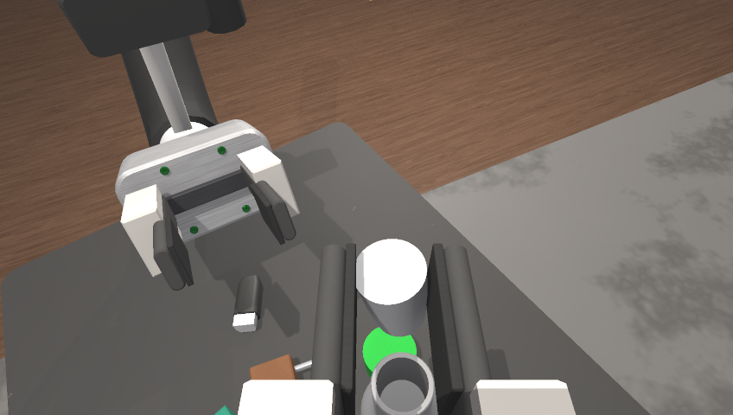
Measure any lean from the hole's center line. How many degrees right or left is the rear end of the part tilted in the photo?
6° left.
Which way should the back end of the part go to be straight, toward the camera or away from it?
Away from the camera, by 2°.
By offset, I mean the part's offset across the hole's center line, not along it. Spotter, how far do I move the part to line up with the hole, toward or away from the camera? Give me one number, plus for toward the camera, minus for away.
+10 mm
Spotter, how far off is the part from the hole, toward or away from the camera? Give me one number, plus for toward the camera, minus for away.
-10 mm
